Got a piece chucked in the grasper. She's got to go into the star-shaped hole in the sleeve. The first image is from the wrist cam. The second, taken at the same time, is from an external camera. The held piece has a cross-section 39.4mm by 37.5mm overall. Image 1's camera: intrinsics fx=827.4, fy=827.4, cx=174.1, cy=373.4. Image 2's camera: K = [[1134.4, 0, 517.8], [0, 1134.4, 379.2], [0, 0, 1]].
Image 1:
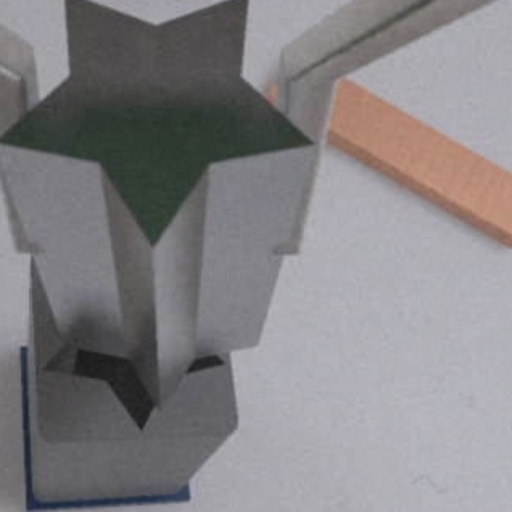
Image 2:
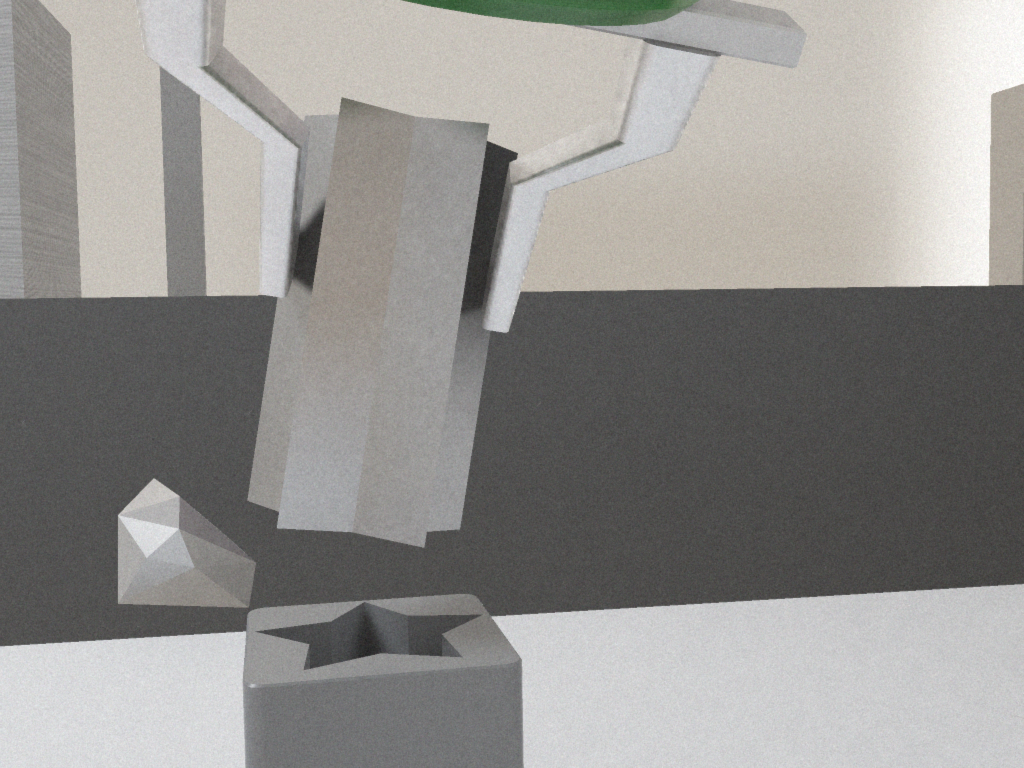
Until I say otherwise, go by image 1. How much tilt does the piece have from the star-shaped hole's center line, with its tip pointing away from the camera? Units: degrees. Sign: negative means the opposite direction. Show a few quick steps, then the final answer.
Tip at [161, 316]
50 mm back along its center line: [157, 188]
If it were straight, that would be at [215, 185]
The difference has a component of 20.8 px nearer to the camera
At about 5.69 px/mm, that's 20.8 / 5.69 = 3.7 mm
Its tail end leans asin(3.7 / 50) = 4° that way, so its tip points further from the camera
=> +4

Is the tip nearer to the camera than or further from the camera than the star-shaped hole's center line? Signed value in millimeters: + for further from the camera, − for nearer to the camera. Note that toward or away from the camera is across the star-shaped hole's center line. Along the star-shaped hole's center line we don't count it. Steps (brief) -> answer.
Image 1: tip at [161, 316], star-shaped hole at [133, 338]
Image 2: tip at [353, 520], star-shaped hole at [374, 633]
Let g be the gap along the axis, d the offset away from image 1's camera, and s the offset to the right in image 1
s ≈ 3.9 mm
In image 1 it looks 6.2 mm out along the axis: 0.39 g + 0.92 d - 0.02 s = 6.2
In image 2 it looks 19.9 mm out along the axis: 0.96 g - 0.26 d + 0.09 s = 19.9
Solving: g = 19.9 mm, d = -1.6 mm
=> -1.6

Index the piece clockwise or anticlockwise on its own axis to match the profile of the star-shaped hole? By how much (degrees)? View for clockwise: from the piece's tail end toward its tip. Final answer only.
6° anticlockwise

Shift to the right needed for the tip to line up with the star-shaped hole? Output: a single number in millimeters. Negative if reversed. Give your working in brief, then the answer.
Tip at [161, 316], star-shaped hole at [133, 338]
Gap along the axis ≈ 19.9 mm
Pushed straight in, it lands at [147, 350]
Its miss has a component of 17.2 px to the right
Scale that way ≈ 4.38 px/mm
Offset = 17.2 / 4.38 = 3.9 mm
=> -3.9
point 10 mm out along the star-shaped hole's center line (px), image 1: [139, 321]
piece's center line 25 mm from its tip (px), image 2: [374, 383]
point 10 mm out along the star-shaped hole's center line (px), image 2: [373, 578]
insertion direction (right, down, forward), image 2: [0.02, 1.00, 0.07]
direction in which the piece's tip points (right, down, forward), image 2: [-0.15, 0.99, 0.03]
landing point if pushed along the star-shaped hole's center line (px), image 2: [356, 629]

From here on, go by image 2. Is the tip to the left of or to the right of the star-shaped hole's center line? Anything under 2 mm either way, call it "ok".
left

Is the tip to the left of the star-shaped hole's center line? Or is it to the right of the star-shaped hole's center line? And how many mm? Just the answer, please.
3.2 mm left
